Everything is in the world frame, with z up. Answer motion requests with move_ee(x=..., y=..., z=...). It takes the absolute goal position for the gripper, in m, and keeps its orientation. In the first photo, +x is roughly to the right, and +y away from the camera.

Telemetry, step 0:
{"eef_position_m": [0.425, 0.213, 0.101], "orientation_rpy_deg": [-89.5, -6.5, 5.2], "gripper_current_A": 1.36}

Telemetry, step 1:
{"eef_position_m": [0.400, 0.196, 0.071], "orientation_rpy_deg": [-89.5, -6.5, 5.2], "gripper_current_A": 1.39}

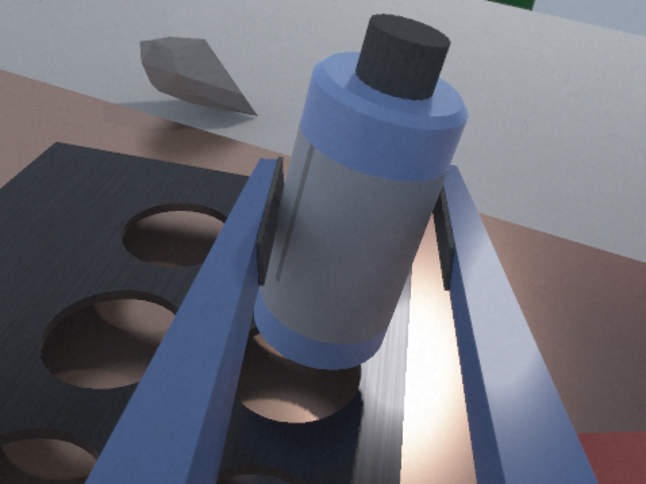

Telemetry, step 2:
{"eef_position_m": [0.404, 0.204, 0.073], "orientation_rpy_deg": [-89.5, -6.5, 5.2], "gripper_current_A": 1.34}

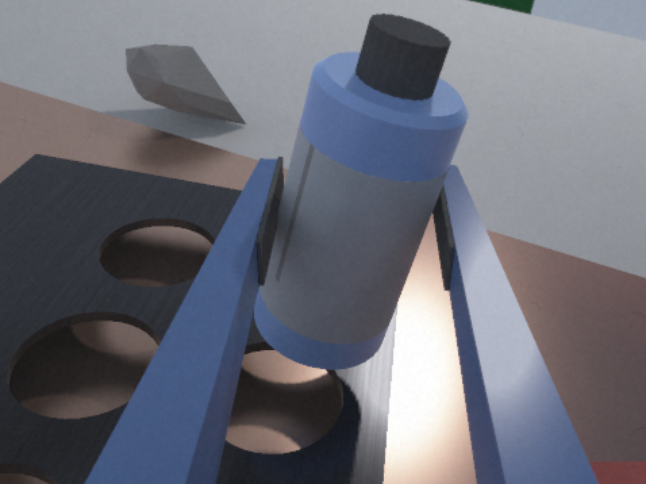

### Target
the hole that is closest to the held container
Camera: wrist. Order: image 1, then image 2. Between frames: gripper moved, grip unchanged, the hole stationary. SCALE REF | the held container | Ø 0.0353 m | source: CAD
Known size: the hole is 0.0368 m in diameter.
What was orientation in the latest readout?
[-89.5, -6.5, 5.2]
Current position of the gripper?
[0.404, 0.204, 0.073]
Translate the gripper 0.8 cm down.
move_ee(x=0.404, y=0.204, z=0.065)
